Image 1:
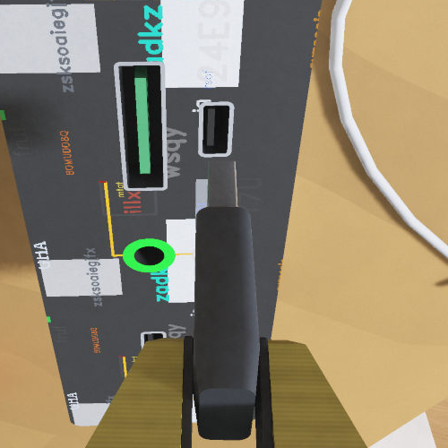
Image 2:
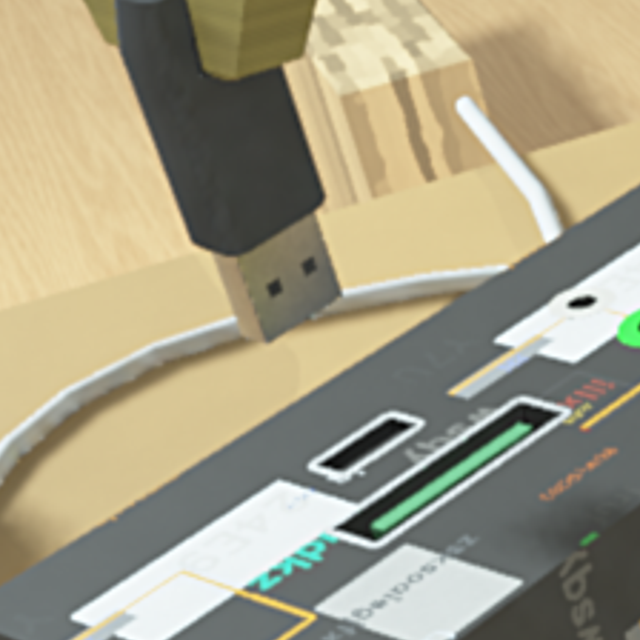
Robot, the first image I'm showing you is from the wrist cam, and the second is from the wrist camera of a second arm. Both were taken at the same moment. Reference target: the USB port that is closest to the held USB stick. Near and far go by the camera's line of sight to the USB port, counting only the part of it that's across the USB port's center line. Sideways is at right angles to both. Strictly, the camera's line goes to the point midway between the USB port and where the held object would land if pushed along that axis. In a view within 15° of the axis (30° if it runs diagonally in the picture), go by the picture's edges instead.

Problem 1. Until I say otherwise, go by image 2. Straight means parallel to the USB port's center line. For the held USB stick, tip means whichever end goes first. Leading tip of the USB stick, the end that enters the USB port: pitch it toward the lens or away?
Toward the lens
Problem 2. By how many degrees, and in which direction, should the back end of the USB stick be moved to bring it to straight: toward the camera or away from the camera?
3°, away from the camera
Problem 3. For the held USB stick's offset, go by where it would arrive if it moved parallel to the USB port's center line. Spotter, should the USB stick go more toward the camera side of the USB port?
No
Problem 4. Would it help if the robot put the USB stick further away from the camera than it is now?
Yes
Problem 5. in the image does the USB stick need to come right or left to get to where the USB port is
right
